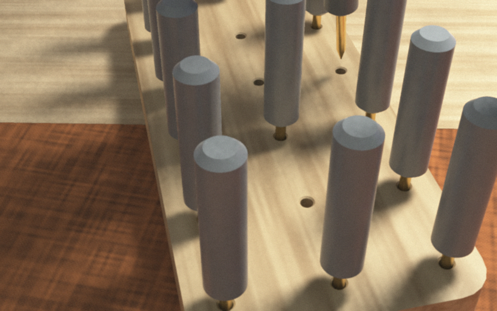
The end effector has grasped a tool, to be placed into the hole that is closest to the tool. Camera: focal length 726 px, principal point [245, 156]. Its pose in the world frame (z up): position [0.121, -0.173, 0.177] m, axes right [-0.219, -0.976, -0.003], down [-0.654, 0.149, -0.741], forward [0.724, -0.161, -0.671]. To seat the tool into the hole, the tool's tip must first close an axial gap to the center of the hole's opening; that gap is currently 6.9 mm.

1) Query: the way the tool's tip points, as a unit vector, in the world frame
[0.14, -0.13, -0.98]
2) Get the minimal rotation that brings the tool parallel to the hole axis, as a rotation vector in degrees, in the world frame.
[8, 8, 0]
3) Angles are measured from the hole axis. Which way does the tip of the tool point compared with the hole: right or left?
Right
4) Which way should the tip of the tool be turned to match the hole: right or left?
Left
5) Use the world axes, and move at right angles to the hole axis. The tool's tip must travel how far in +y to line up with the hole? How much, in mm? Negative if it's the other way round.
-1.2
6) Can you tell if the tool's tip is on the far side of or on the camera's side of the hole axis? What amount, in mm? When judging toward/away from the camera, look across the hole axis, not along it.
2.4 mm to the camera's side
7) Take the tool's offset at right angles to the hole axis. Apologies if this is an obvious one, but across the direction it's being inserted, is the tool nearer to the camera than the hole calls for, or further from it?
nearer
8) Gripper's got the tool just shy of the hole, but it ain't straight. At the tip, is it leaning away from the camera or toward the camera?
Away
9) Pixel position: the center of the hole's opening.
[340, 70]
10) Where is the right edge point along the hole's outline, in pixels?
[346, 70]
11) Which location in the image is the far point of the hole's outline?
[340, 67]
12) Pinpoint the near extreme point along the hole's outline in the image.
[340, 73]
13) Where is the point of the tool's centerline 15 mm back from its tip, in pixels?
[341, 27]
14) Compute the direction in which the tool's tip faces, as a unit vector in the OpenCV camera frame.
[0.10, 0.62, 0.78]
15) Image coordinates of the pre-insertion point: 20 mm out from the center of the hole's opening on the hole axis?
[345, 24]
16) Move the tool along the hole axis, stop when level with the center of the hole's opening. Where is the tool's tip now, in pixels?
[339, 74]
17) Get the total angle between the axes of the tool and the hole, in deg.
11
